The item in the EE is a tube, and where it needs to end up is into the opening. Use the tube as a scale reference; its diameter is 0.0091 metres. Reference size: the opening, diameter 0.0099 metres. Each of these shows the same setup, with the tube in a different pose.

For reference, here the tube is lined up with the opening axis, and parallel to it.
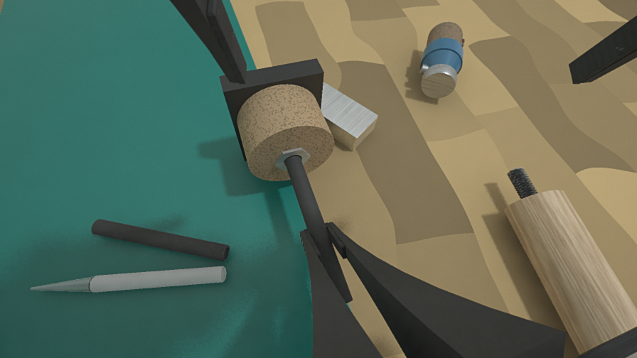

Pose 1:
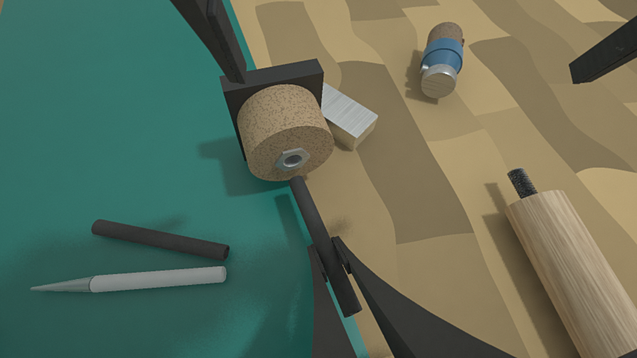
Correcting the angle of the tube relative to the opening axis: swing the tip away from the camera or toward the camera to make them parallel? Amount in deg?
toward, 4°

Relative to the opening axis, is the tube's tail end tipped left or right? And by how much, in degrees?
right, 4°

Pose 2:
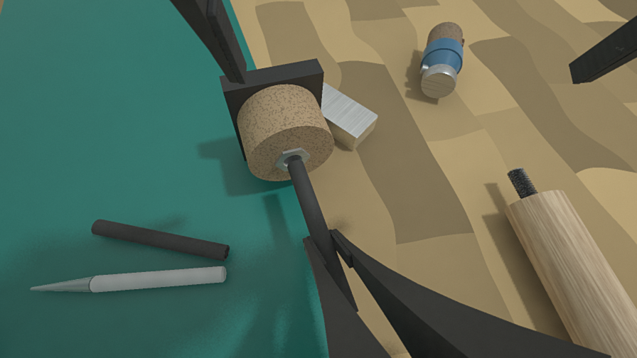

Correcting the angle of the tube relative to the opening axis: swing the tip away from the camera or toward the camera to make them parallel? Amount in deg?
0°

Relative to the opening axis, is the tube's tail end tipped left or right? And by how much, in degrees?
0°

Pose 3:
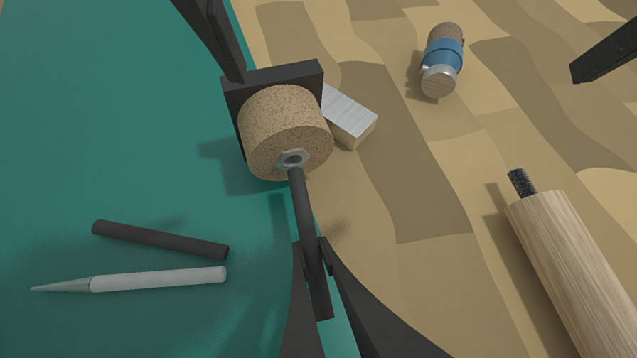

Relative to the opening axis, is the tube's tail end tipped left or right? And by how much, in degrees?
left, 7°

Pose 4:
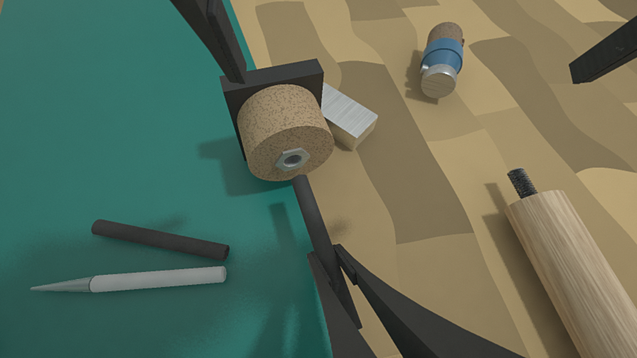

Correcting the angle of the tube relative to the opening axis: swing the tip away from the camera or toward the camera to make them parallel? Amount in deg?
0°

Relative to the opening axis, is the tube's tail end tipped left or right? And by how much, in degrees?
0°

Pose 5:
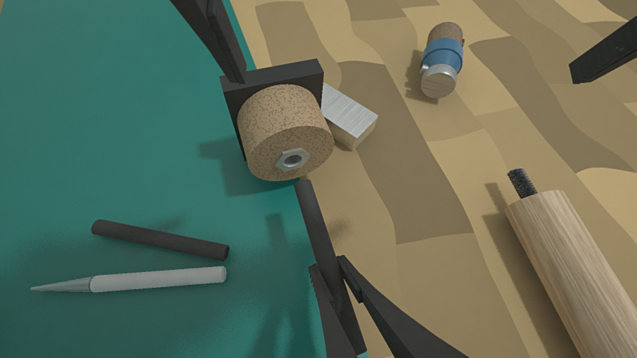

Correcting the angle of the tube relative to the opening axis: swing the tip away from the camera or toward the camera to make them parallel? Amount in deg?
0°

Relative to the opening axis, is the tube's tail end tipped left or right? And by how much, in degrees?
left, 2°
